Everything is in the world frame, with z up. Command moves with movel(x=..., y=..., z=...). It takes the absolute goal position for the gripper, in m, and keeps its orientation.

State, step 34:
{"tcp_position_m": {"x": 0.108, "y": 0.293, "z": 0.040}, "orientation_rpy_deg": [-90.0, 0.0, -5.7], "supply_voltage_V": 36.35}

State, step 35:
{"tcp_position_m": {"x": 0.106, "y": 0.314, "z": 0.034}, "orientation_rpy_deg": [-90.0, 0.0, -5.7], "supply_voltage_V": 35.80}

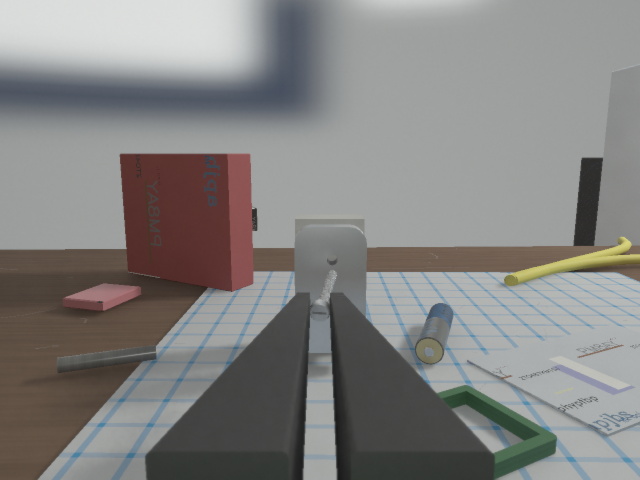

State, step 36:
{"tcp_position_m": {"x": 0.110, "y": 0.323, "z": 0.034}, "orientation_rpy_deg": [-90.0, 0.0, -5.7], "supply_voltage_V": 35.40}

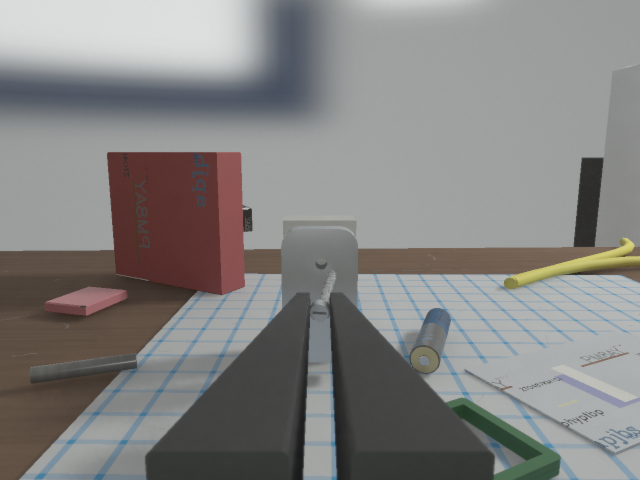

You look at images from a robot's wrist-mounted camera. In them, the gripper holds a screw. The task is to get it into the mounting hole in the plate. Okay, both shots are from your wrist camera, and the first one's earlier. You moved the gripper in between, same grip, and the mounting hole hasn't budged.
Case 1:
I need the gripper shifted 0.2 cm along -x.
movel(x=0.108, y=0.323, z=0.034)
